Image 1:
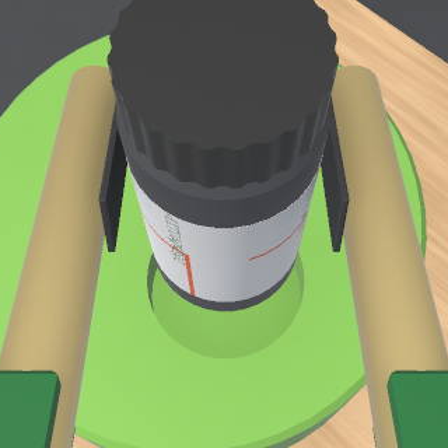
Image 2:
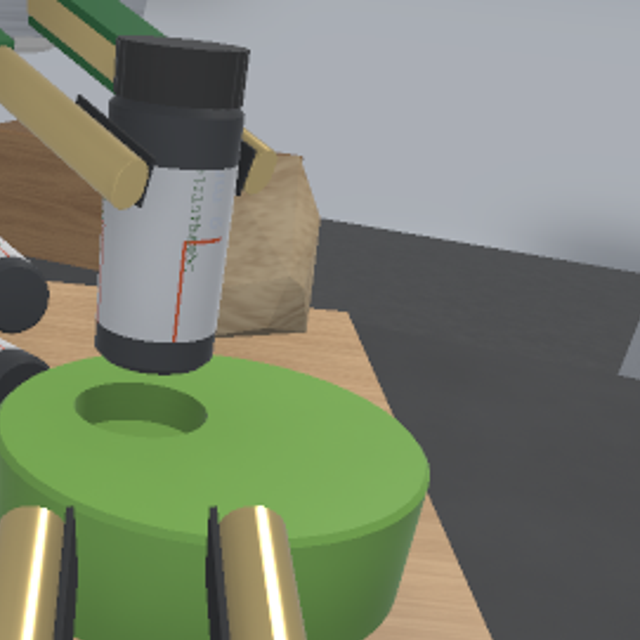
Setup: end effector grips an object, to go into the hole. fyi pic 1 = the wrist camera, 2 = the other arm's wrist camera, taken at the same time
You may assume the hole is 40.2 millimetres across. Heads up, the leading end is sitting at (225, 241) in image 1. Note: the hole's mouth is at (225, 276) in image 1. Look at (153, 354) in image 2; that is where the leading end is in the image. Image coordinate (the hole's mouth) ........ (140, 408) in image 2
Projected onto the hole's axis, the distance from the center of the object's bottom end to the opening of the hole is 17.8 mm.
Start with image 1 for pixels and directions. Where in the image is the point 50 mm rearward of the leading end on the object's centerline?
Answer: (224, 142)
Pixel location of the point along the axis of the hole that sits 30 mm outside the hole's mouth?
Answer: (224, 235)
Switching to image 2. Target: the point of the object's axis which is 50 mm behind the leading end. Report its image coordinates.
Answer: (171, 168)
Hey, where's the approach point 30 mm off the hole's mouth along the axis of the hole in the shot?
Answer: (150, 309)
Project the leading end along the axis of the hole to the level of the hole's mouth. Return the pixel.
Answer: (147, 412)
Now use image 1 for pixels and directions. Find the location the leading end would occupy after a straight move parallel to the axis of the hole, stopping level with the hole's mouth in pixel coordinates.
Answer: (226, 264)
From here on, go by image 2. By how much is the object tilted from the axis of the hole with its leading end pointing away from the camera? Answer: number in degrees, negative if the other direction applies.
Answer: +0.3
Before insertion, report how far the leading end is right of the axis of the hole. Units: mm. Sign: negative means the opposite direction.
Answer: +2.0
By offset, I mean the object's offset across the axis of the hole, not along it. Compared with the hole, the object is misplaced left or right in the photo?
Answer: Right
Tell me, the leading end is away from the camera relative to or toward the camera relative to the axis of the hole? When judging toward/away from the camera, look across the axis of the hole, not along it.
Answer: toward
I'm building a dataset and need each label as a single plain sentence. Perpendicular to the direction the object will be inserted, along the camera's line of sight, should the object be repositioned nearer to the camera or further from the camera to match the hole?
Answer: It should be repositioned further from the camera.
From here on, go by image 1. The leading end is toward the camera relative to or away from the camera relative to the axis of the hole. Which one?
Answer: away
